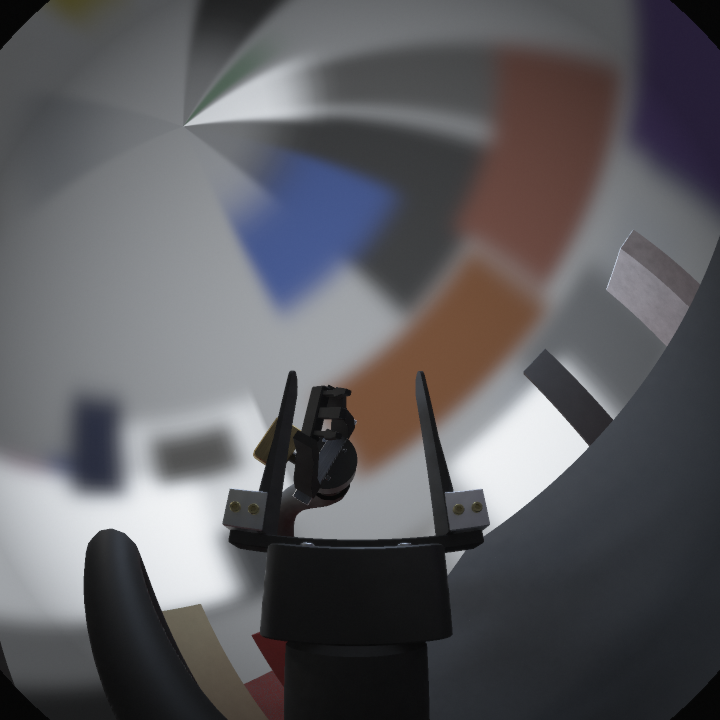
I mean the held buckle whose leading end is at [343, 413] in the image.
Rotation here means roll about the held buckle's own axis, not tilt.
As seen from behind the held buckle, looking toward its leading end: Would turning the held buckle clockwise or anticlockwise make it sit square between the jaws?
Anticlockwise
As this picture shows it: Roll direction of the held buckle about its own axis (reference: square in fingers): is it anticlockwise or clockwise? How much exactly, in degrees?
Anticlockwise, 23°
